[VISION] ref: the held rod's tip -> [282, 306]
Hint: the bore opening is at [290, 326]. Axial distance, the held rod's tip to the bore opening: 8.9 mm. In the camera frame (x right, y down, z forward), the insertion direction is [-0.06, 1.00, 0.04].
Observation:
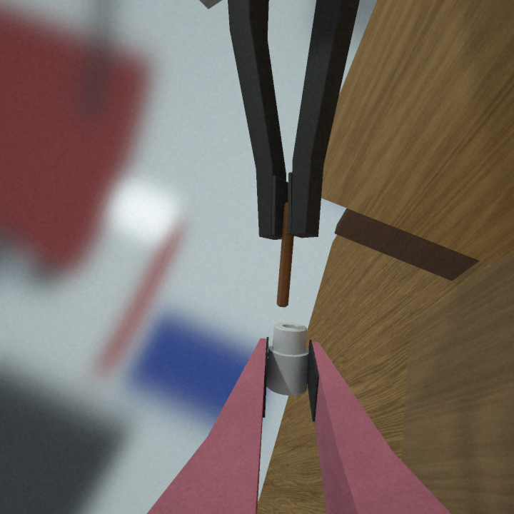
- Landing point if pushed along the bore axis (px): [280, 330]
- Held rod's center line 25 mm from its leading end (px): [287, 238]
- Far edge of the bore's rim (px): [290, 324]
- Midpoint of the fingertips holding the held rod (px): [288, 236]
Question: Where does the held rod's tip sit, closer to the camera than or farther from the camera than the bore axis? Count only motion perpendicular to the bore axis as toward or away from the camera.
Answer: Closer
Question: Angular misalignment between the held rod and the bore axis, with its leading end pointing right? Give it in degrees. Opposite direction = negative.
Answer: -1
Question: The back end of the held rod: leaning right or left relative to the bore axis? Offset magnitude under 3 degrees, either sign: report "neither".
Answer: neither
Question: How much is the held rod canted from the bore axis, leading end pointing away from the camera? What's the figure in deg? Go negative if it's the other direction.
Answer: 0
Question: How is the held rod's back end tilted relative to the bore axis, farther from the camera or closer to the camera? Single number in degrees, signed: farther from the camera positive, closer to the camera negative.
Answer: 0
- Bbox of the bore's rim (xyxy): [282, 324, 297, 328]
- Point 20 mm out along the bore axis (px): [293, 275]
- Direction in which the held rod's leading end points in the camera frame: [-0.08, 1.00, 0.05]
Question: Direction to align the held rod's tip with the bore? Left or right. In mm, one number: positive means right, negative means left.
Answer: 3.6
